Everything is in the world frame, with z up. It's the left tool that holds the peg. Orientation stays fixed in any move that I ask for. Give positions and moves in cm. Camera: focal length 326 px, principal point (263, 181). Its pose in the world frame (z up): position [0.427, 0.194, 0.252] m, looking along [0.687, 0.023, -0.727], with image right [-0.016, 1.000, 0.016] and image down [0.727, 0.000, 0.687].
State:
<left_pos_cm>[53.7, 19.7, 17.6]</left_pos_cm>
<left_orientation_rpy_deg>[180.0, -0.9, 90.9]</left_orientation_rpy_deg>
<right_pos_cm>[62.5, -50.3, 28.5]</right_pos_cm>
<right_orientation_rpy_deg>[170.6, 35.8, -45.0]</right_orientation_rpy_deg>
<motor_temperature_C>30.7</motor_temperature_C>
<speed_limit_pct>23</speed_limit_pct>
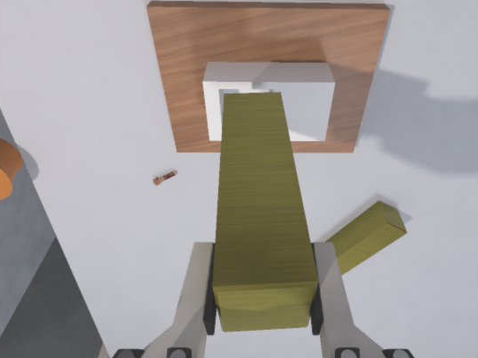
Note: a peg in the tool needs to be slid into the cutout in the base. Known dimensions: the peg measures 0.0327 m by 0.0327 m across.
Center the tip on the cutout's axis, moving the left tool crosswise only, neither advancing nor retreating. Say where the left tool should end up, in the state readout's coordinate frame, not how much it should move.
[55.5, 19.2, 17.6]
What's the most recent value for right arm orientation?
[170.6, 35.8, -45.0]
